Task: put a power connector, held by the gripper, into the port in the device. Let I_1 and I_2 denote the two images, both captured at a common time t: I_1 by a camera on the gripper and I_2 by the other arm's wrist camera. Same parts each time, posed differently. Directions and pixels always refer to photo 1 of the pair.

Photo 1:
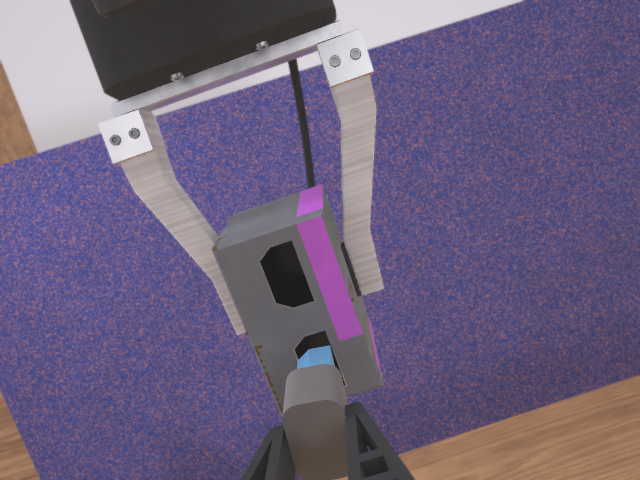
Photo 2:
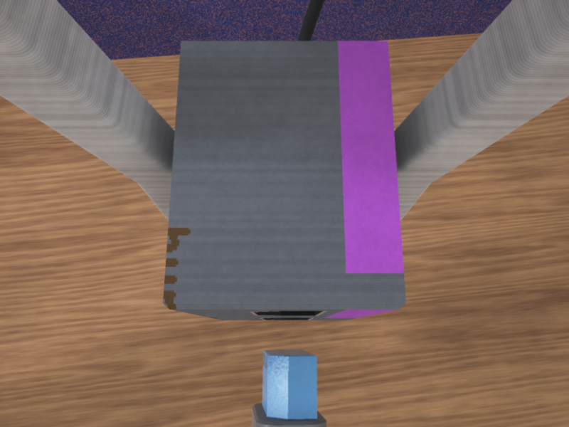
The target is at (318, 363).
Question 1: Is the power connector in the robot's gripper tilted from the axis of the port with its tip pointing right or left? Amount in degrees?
0.0°
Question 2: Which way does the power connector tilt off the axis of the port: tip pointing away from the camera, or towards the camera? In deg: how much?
1.9° towards
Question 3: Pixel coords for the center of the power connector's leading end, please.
(319, 376)
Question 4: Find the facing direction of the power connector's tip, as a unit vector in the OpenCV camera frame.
[0.00, -0.31, 0.95]
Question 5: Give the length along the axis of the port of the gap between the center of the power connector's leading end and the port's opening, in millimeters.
9.0

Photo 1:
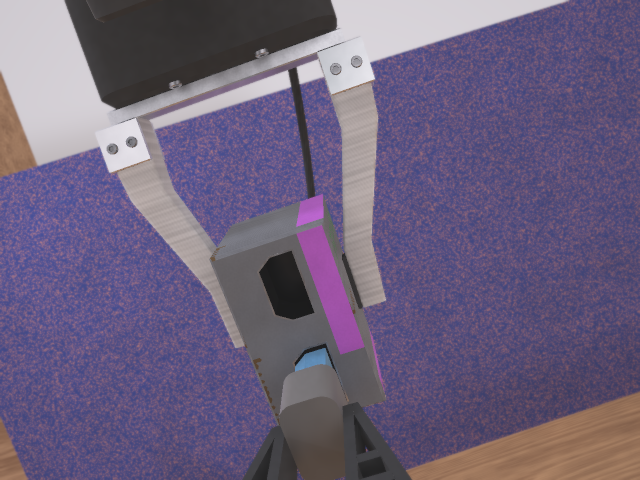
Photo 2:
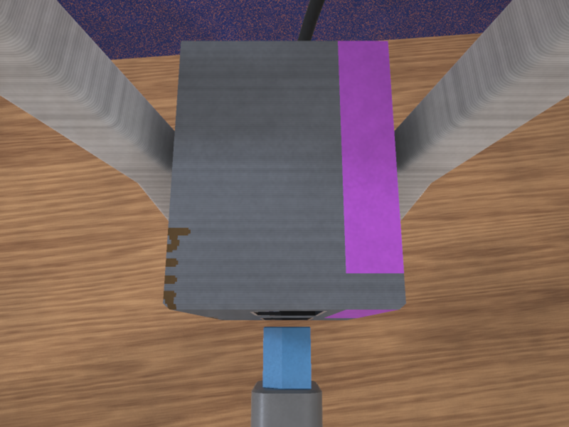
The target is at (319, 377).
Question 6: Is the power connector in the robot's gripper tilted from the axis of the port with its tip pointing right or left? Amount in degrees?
0.0°
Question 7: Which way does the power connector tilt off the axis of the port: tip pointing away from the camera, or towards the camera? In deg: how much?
0.0°
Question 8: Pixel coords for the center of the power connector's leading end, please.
(319, 380)
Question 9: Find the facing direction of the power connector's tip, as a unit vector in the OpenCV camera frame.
[0.00, -0.26, 0.97]
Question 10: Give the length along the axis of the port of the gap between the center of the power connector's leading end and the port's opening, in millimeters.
2.3

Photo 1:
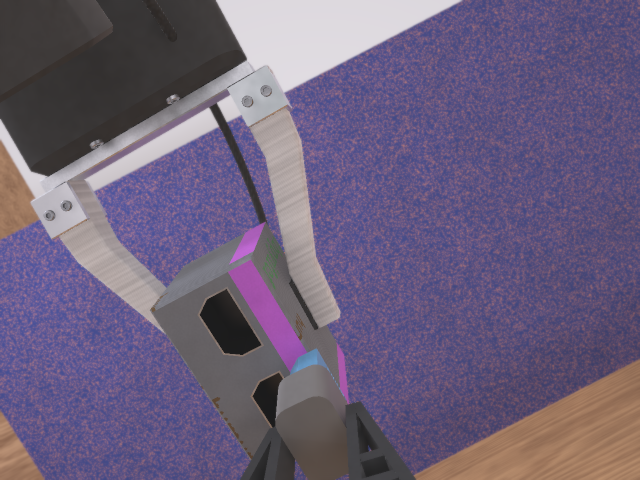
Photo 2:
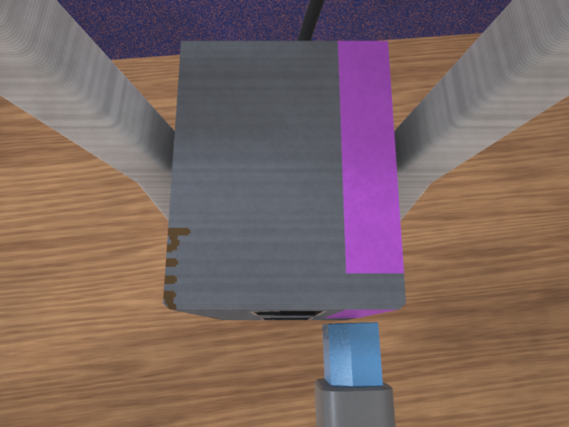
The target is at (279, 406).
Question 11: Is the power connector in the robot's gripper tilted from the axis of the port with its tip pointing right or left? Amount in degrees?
1.2° left
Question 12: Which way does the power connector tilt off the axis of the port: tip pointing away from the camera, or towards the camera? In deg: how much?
0.6° away
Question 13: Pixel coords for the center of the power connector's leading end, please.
(316, 381)
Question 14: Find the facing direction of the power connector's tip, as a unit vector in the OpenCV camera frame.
[-0.03, -0.25, 0.97]
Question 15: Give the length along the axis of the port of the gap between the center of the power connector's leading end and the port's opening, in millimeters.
1.3
